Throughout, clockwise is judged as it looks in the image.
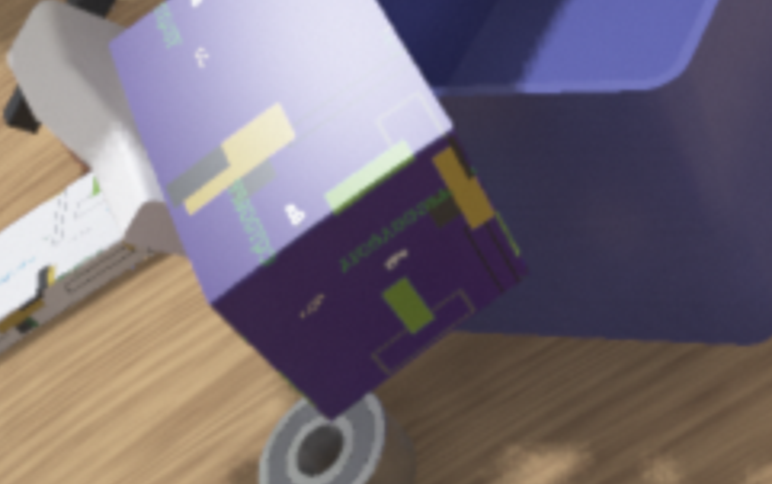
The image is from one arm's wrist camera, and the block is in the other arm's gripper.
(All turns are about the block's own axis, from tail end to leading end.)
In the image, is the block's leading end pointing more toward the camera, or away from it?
toward

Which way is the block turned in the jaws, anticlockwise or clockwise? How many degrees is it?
27 degrees clockwise
